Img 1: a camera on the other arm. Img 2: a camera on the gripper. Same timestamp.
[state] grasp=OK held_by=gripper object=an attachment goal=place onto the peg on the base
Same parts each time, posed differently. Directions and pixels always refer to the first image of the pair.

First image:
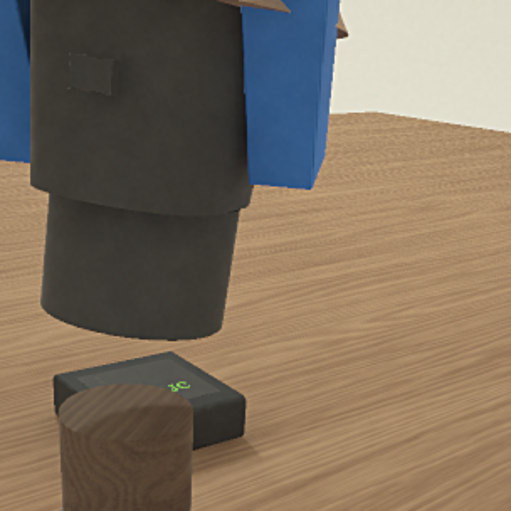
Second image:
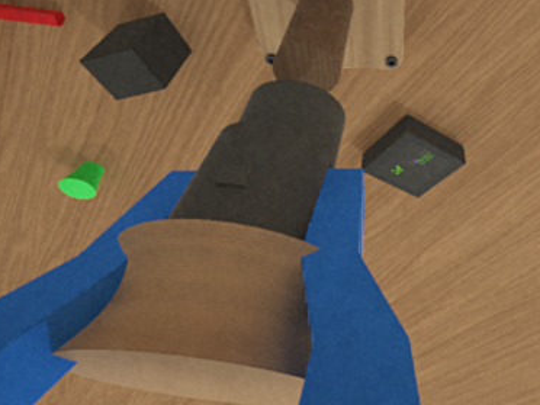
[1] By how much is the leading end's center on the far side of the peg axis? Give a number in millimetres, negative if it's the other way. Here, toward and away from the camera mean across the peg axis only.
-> +3

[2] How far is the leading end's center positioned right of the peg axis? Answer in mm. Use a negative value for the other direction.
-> +1
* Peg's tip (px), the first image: [126, 410]
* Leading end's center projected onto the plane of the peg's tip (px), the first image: [133, 403]

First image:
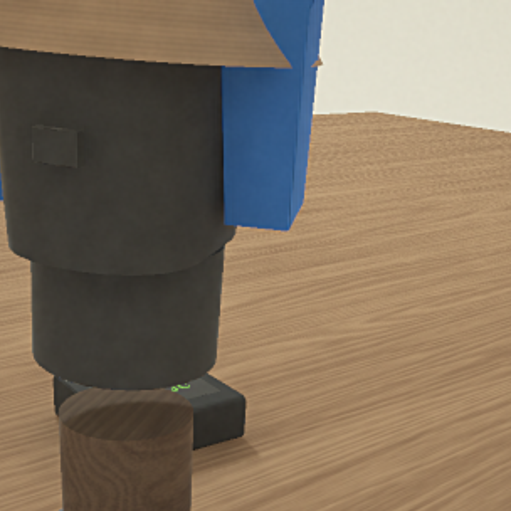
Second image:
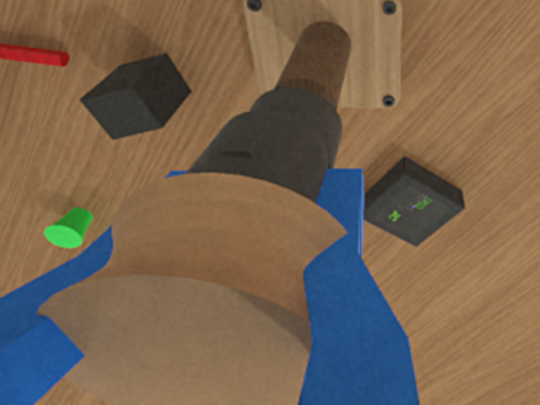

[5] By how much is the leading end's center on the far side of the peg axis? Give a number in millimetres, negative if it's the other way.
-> 0

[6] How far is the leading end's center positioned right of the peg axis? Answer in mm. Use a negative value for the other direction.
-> 0
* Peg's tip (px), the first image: [126, 410]
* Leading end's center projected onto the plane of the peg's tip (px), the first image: [126, 410]

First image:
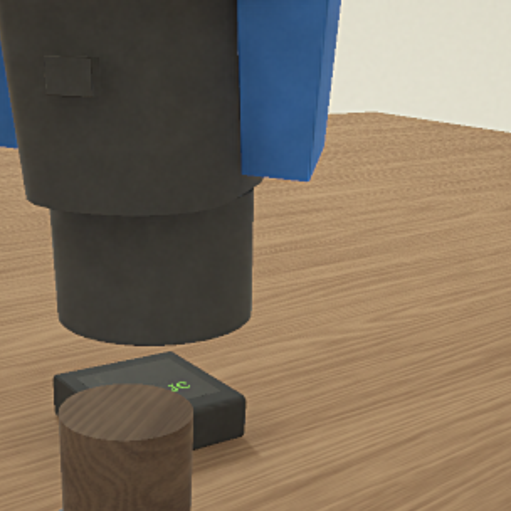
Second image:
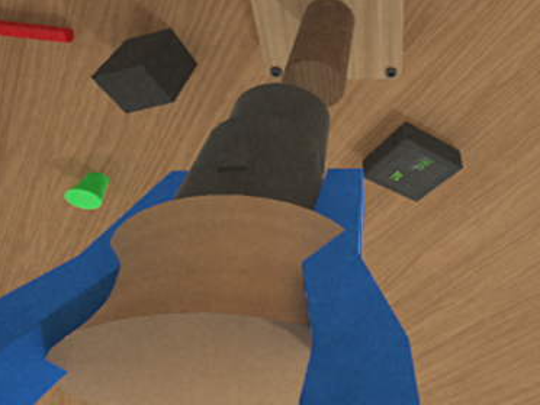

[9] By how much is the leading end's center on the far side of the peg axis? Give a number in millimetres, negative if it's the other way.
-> -5

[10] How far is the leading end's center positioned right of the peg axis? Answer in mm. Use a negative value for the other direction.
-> +5
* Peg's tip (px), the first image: [126, 410]
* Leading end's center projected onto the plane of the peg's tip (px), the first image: [155, 423]

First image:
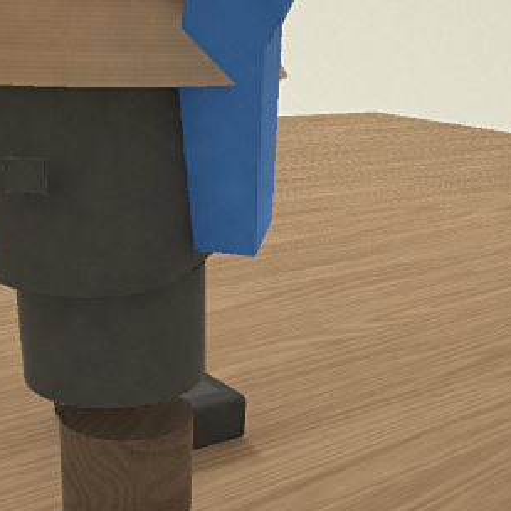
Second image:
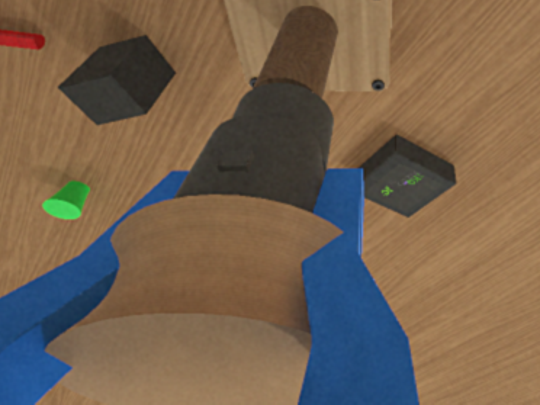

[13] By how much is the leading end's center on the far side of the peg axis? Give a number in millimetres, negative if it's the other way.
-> +1

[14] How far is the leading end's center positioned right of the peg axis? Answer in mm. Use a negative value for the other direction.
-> -2
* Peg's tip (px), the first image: [126, 410]
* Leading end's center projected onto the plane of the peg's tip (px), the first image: [116, 408]

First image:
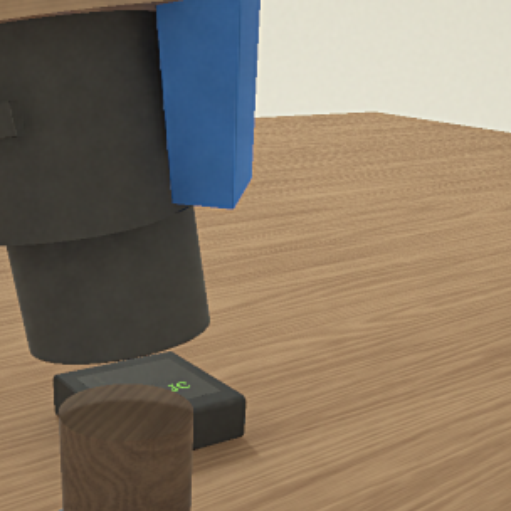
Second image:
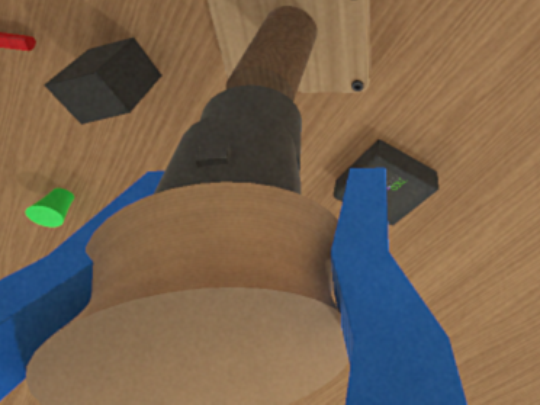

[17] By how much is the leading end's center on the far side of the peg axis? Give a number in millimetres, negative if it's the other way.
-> +2

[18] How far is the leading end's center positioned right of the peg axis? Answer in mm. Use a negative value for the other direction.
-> -1
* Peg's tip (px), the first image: [126, 410]
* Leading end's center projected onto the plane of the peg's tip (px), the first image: [121, 406]
